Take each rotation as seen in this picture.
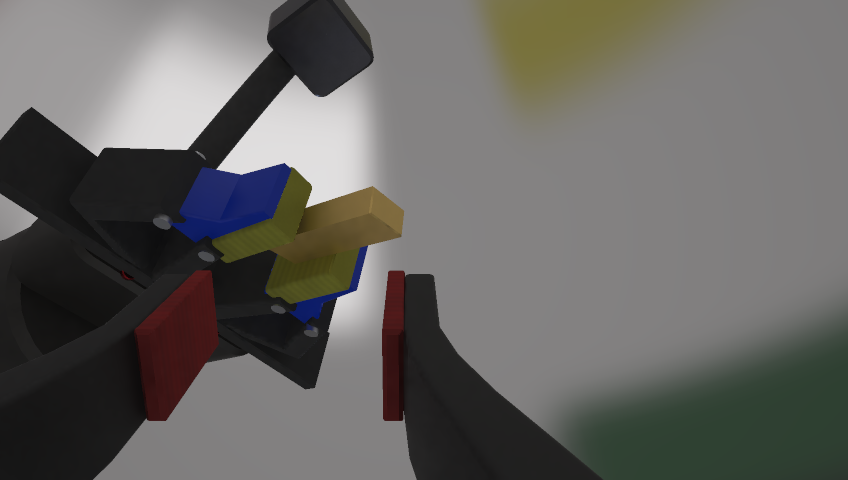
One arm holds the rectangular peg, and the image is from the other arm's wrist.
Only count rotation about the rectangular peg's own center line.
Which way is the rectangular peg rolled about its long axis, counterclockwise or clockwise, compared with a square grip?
counterclockwise
